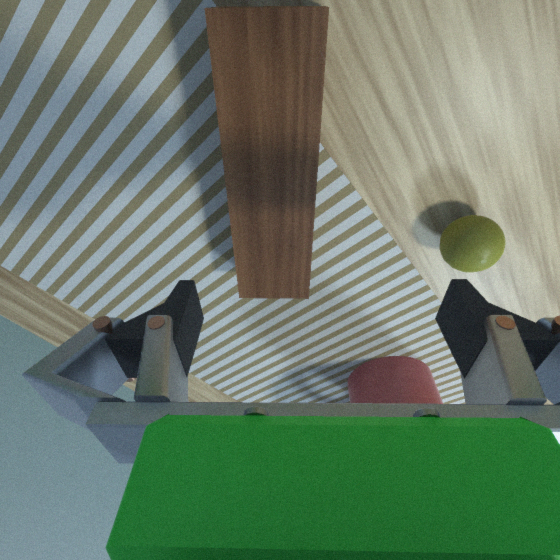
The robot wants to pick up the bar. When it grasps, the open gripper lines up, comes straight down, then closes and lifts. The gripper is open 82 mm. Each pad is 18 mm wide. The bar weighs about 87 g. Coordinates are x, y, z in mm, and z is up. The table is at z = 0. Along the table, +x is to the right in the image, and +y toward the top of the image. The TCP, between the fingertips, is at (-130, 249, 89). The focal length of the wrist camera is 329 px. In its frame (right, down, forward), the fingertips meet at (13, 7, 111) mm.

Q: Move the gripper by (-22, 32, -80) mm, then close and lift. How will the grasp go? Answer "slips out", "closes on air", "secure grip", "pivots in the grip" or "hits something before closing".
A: secure grip

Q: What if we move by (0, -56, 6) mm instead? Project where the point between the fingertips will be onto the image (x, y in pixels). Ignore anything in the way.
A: (310, 402)

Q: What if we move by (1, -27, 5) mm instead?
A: (319, 360)

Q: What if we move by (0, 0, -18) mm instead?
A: (316, 267)

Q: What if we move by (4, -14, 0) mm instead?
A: (327, 327)

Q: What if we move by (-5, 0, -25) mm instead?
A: (303, 257)

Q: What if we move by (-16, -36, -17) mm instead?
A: (274, 331)

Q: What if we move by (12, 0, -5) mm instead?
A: (352, 291)

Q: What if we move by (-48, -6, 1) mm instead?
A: (183, 313)
